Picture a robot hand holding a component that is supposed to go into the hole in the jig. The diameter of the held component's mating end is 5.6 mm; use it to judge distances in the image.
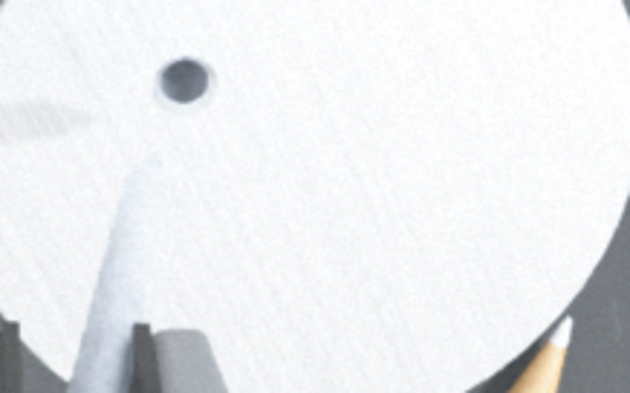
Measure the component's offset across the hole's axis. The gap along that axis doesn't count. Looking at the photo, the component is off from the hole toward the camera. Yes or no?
No

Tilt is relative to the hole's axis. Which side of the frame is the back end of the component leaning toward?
Left

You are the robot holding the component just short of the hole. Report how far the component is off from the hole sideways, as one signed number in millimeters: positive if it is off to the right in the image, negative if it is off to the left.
-5.5 mm
